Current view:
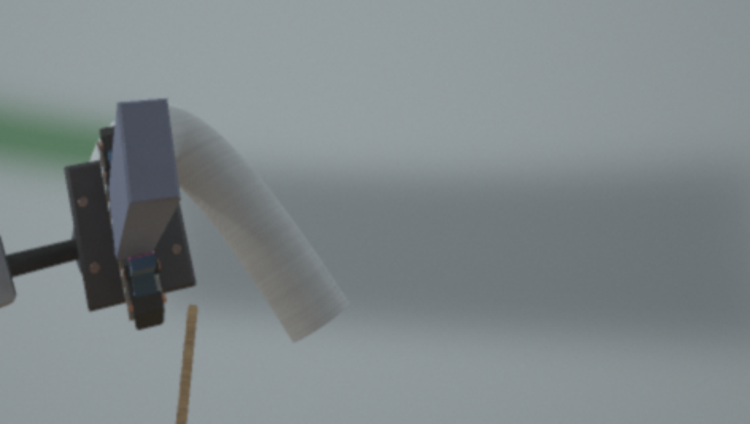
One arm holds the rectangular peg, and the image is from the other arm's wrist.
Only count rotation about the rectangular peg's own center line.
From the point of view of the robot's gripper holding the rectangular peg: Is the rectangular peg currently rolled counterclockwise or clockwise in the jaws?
counterclockwise

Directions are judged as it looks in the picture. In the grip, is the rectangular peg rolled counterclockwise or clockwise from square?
clockwise
